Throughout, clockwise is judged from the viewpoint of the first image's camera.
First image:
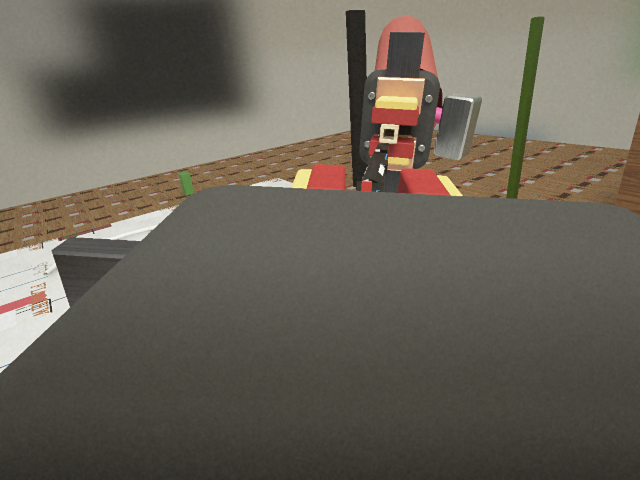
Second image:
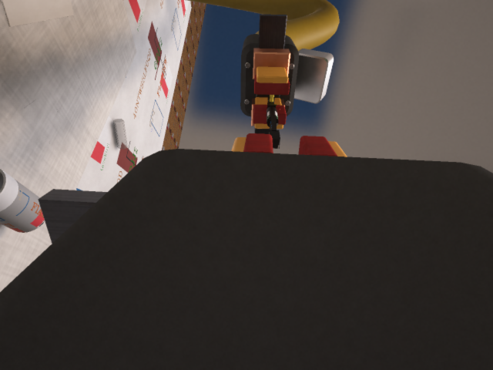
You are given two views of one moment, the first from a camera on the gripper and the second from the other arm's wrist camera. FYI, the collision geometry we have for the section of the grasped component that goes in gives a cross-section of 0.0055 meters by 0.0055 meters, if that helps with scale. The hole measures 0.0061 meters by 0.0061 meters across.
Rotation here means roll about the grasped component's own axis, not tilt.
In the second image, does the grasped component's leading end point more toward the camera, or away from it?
toward
